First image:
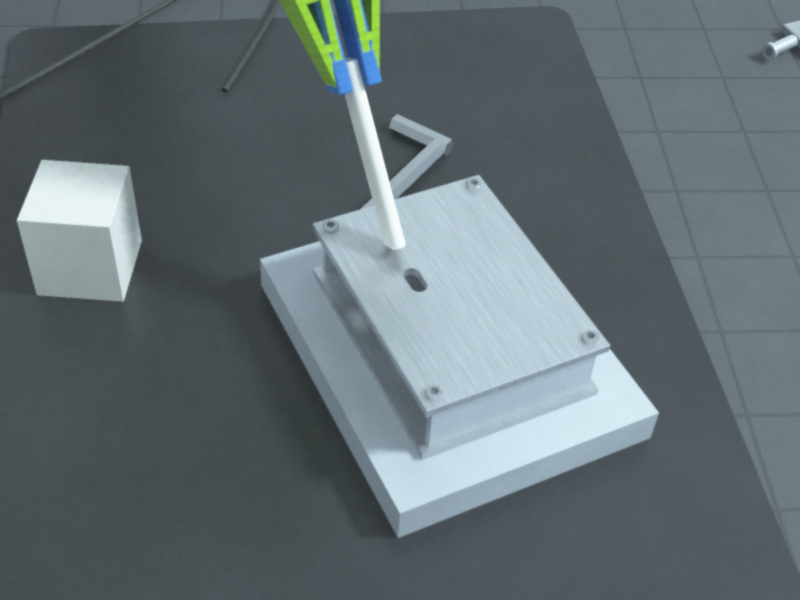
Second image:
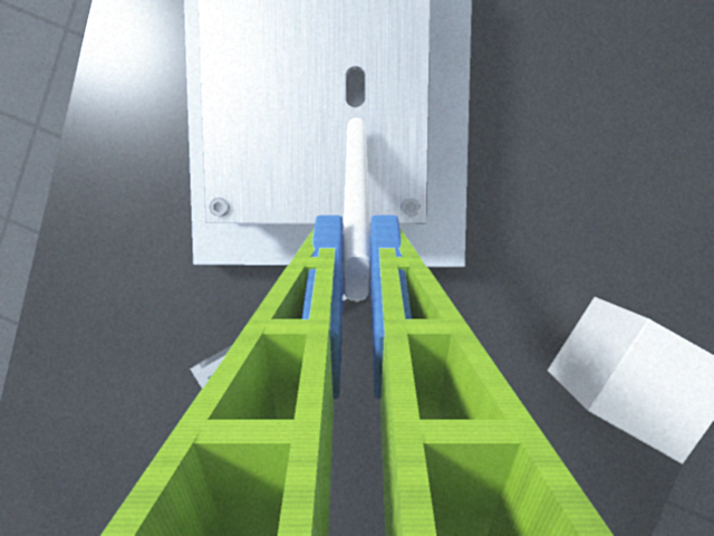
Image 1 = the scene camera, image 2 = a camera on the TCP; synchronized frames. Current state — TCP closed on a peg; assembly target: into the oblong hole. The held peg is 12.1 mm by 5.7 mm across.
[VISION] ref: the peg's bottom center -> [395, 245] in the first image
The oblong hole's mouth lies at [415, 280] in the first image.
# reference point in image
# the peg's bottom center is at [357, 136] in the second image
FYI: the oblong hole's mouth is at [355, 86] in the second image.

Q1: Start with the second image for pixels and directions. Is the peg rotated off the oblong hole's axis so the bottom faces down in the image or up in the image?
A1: up
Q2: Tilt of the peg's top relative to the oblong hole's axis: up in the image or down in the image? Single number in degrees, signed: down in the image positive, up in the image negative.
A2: +31
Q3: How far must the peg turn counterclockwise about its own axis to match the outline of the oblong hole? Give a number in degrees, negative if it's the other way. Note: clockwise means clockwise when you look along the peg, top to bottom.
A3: +1
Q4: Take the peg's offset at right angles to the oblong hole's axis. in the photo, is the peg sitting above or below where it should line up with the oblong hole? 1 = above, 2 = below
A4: 2
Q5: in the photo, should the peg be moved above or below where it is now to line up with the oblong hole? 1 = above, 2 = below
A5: 1
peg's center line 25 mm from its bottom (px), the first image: [379, 184]
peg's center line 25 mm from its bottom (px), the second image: [357, 171]
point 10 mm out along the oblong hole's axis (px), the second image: [352, 78]
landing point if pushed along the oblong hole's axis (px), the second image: [357, 138]
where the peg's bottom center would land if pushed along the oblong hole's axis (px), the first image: [394, 252]
